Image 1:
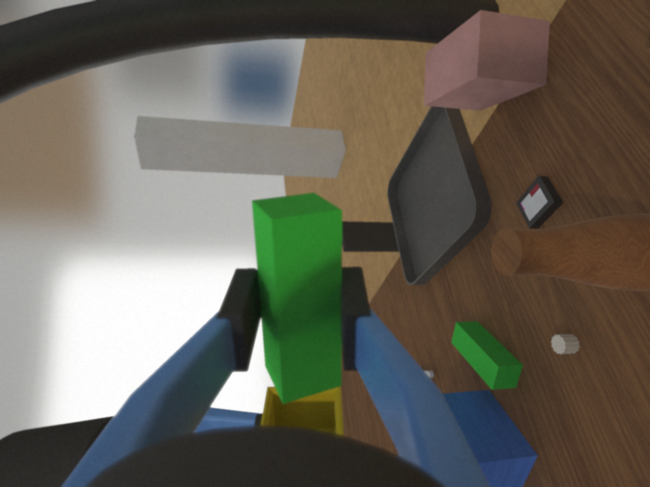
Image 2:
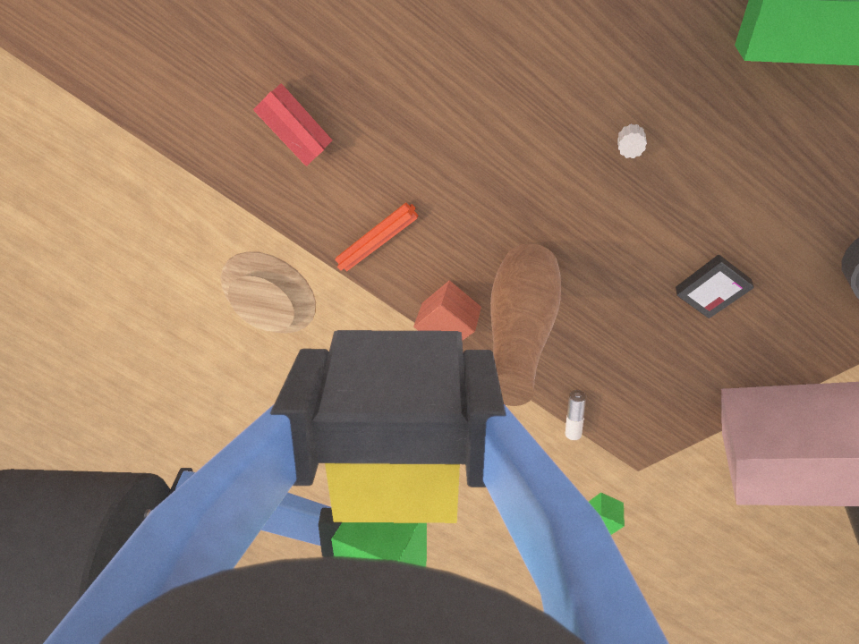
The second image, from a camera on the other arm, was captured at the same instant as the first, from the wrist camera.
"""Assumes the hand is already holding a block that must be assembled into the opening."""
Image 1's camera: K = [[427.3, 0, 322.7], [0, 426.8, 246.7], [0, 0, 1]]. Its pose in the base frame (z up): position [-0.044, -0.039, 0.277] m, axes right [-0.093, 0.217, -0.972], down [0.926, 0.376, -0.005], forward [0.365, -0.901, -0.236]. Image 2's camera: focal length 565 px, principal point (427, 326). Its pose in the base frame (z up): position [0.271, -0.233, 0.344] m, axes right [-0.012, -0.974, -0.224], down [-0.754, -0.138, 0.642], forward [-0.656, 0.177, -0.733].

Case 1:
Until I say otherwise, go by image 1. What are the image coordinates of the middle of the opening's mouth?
(302, 413)

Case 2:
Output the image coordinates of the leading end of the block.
(301, 376)

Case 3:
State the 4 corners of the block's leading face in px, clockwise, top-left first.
(265, 366), (317, 352), (341, 386), (283, 404)

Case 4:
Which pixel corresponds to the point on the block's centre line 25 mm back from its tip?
(300, 328)

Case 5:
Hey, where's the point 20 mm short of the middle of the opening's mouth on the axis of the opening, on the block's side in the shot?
(301, 379)

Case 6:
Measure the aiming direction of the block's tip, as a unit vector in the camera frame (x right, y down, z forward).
[0.01, 0.92, 0.38]

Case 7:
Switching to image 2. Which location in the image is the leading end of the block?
(380, 522)

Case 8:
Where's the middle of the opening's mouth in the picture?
(398, 474)

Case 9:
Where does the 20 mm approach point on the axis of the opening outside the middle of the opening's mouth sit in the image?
(399, 511)

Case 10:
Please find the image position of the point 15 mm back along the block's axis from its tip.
(382, 546)

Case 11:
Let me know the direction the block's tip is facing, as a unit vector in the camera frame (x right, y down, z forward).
[0.00, -0.82, -0.57]

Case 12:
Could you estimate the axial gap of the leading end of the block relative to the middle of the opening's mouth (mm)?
28

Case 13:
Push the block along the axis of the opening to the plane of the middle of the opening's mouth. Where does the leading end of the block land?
(376, 471)

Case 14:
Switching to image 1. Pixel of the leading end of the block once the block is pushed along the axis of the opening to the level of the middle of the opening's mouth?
(303, 425)

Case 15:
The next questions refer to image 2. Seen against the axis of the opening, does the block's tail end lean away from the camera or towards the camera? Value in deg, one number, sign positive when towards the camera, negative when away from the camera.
0

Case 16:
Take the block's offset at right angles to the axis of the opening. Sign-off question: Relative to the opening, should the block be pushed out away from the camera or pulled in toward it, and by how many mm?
In toward the camera, 2 mm

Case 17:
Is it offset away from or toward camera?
Away

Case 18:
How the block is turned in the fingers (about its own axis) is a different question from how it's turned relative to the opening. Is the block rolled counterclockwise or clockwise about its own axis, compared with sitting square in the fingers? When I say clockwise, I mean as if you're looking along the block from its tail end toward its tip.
counterclockwise

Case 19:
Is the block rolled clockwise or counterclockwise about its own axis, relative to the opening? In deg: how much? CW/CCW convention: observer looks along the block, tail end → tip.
23 degrees counterclockwise
